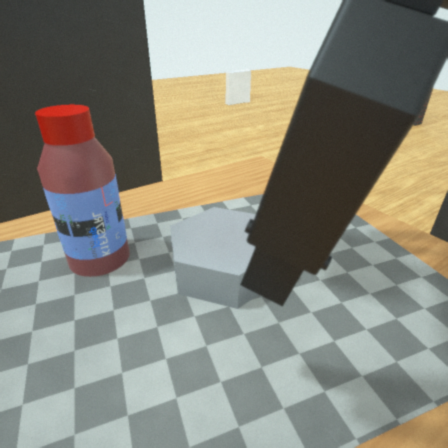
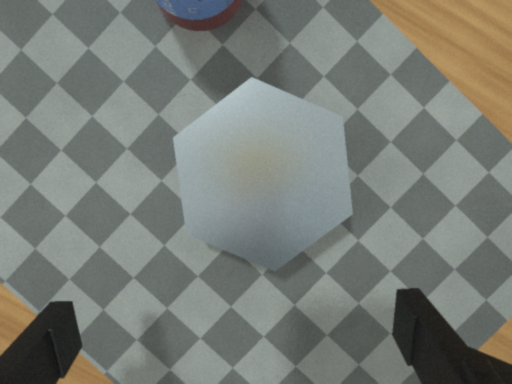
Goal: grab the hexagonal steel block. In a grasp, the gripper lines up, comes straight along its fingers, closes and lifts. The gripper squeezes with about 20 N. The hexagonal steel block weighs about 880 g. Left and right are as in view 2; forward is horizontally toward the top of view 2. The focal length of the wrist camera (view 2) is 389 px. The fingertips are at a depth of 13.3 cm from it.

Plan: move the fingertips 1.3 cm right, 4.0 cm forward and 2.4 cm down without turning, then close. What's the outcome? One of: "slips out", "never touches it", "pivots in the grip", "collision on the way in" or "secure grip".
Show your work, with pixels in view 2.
Open fingertips: (134, 201) and (406, 191)
Their height above the table: 3.3 cm
Way in: clear.
Between the pads: nothing. They close 0.4 cm short of it.
Answer: never touches it
